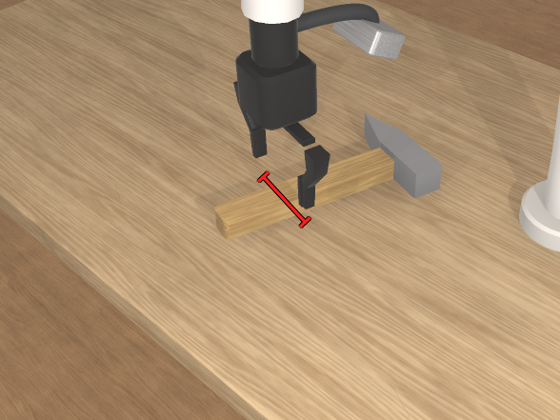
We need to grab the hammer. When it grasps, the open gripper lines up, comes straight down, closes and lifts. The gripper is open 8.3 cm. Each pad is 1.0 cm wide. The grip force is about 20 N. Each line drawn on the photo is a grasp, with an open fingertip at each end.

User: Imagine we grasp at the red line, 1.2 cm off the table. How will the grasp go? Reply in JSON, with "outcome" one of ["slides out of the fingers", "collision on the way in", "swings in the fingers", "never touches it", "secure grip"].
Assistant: {"outcome": "swings in the fingers"}
